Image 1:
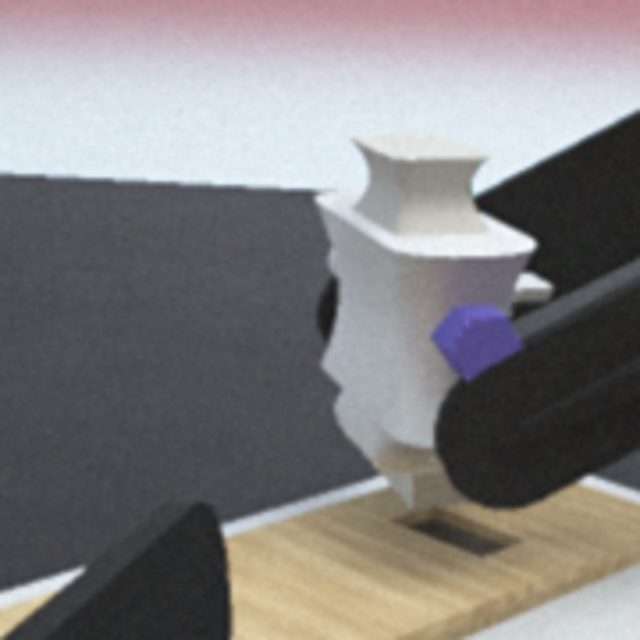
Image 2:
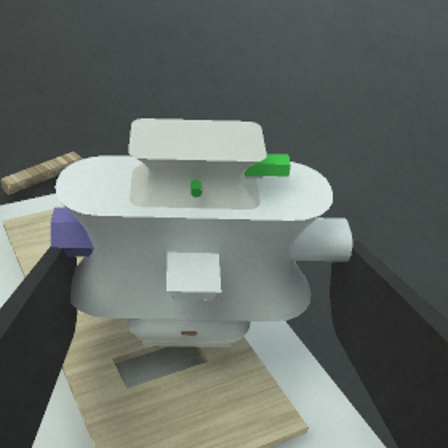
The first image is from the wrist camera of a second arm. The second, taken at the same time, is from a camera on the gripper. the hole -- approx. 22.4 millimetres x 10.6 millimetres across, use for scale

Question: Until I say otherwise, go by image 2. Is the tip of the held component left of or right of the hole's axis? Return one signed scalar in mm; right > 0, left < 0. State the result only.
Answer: +6.5
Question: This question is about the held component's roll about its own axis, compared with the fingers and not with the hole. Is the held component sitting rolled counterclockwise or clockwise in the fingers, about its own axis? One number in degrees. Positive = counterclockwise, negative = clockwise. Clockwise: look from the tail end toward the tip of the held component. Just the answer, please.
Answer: 0
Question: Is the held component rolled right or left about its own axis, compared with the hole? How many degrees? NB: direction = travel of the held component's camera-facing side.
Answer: 25° left
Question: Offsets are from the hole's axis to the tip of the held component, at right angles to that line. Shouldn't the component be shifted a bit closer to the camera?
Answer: Yes
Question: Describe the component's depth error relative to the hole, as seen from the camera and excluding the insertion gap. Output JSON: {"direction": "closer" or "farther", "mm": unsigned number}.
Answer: {"direction": "farther", "mm": 4.1}
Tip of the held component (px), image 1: [421, 484]
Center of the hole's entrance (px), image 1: [456, 530]
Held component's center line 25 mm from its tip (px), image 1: [420, 339]
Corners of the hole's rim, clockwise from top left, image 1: [388, 520], [433, 505], [526, 540], [481, 557]
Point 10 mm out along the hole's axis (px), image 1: [456, 474]
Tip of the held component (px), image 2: [186, 332]
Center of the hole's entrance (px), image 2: [160, 360]
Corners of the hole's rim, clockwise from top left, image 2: [112, 358], [191, 333], [208, 361], [126, 388]
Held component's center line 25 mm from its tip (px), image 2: [190, 256]
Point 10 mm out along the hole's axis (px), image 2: [160, 333]
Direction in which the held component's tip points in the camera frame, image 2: [-0.03, 0.76, 0.65]
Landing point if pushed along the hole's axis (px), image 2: [185, 349]
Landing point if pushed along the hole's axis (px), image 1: [421, 519]
